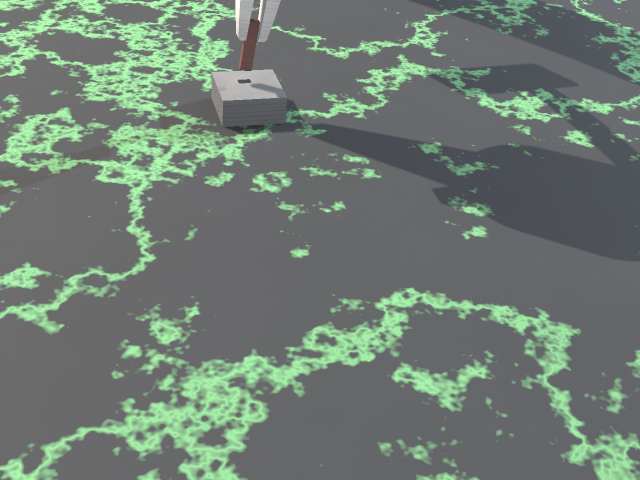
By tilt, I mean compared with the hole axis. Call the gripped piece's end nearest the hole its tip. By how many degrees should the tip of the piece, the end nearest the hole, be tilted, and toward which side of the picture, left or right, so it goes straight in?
7° to the right
